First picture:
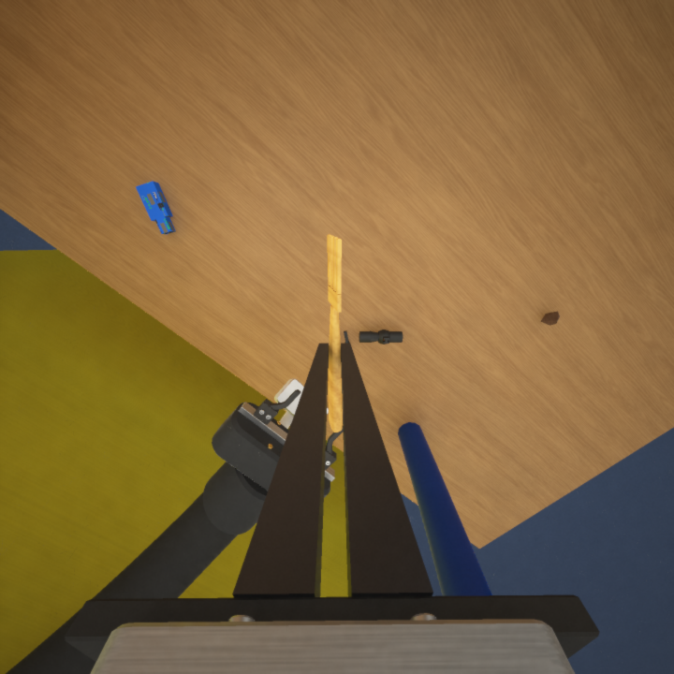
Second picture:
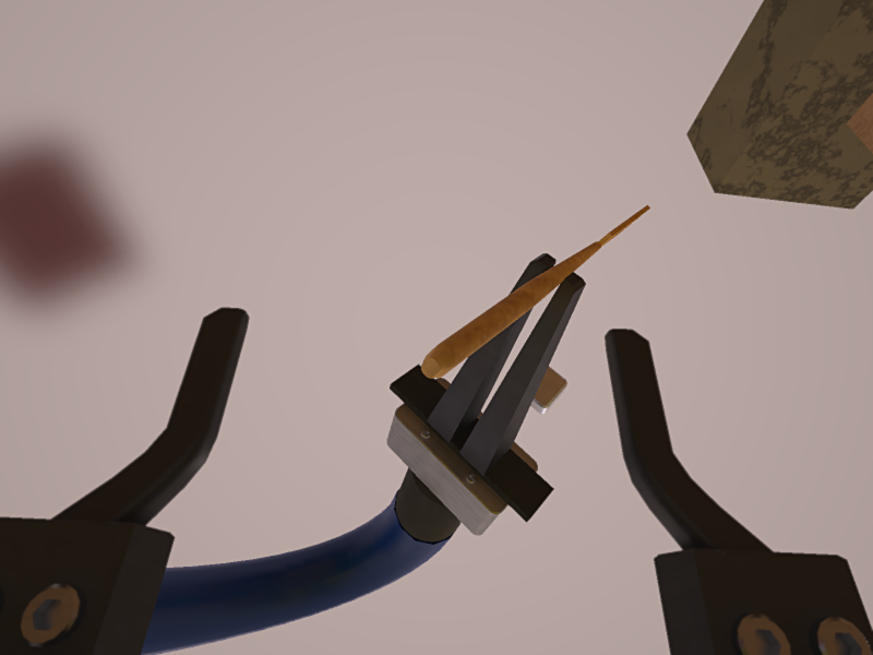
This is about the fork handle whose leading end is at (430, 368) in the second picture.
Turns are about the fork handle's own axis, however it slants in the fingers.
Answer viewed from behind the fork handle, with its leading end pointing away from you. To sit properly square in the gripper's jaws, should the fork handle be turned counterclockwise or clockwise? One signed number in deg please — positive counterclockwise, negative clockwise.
-17
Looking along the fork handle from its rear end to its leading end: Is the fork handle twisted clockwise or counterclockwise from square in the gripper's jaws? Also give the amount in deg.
Counterclockwise, 17°
